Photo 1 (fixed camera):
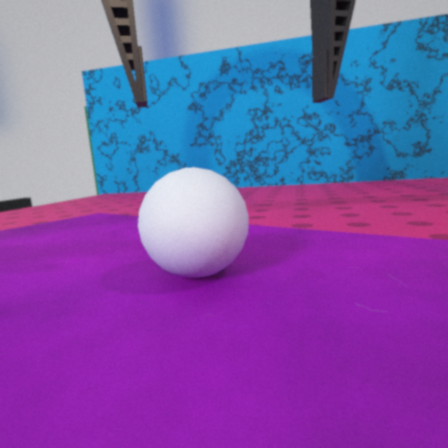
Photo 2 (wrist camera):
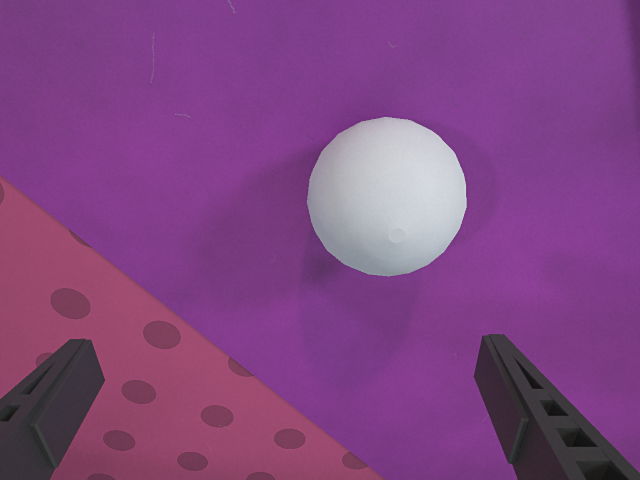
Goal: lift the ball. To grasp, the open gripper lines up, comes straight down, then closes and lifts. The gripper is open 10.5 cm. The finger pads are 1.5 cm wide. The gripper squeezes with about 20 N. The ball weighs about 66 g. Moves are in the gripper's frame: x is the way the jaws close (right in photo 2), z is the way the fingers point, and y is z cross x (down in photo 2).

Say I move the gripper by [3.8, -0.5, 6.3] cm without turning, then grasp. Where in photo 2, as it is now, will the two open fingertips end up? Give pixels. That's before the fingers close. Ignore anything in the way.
[259, 232] and [526, 229]

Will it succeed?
Yes

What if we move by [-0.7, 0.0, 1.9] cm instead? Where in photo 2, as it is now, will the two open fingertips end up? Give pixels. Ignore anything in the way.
[103, 316] and [436, 312]

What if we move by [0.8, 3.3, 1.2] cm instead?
[163, 406] and [475, 403]

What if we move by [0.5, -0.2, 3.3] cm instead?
[154, 285] and [463, 281]

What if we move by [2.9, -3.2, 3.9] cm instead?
[217, 196] and [548, 191]
